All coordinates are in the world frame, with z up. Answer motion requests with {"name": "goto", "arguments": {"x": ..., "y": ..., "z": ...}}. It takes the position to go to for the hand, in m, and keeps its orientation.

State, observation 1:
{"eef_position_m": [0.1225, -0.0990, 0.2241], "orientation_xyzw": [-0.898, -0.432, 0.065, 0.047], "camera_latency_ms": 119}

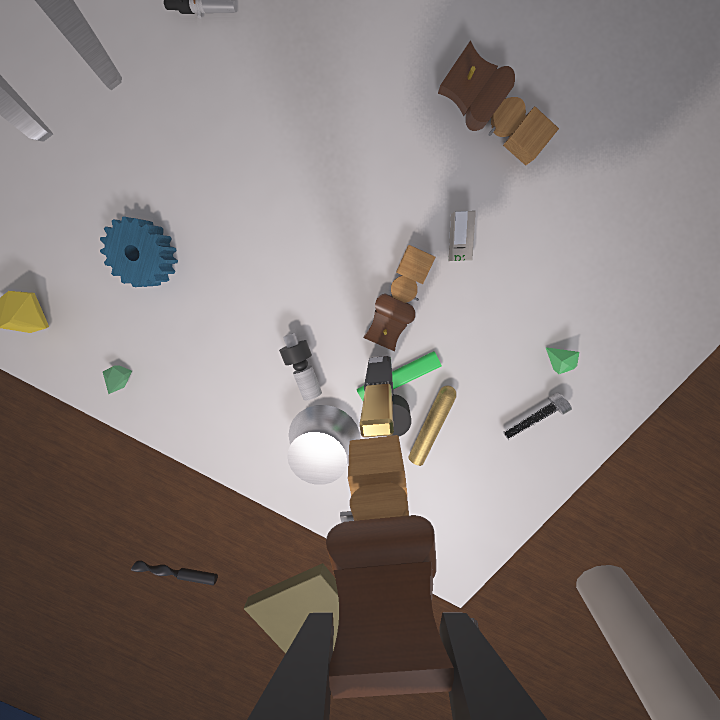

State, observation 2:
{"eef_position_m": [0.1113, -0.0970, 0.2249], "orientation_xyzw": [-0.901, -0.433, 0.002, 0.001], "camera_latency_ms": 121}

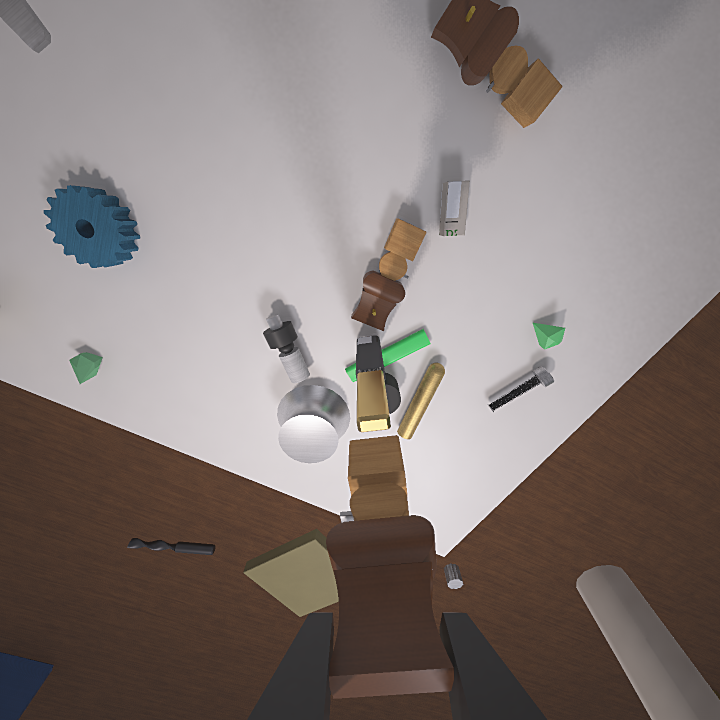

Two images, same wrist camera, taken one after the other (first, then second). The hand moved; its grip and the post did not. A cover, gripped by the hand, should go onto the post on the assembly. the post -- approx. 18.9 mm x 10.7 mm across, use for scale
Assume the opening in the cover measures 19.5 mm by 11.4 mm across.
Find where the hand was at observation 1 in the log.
[0.1225, -0.0990, 0.2241]

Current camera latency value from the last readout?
121 ms
